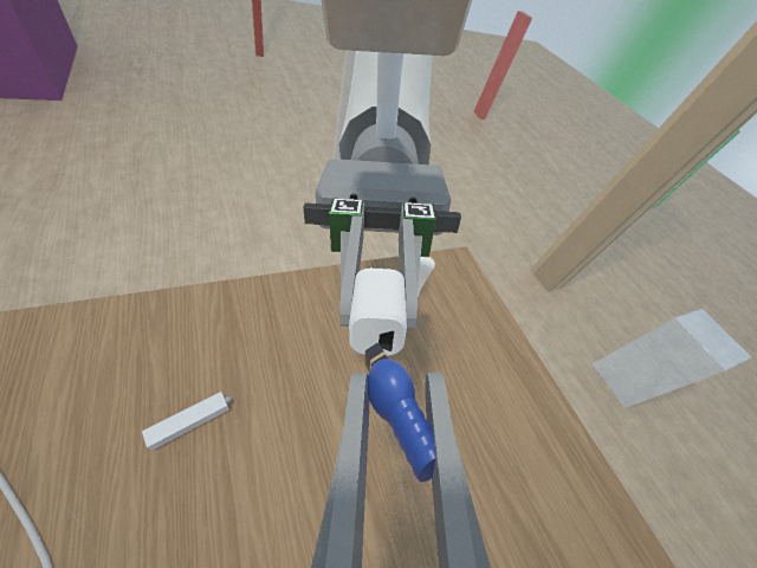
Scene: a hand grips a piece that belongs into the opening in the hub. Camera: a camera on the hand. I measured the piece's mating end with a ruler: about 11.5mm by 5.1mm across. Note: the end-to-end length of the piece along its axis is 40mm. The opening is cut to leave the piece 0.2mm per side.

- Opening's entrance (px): (385, 341)
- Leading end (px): (371, 354)
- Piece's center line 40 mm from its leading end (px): (432, 467)
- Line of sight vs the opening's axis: 50°
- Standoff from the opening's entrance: 9 mm
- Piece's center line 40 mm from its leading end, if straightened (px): (364, 483)
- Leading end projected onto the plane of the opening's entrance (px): (372, 334)

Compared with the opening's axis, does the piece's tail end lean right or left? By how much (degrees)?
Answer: Right, 26°

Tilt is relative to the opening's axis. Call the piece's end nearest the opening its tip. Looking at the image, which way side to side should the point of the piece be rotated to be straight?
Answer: Right

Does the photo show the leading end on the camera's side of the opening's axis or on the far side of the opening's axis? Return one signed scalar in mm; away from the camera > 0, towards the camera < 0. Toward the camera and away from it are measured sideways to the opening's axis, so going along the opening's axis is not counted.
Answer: -3
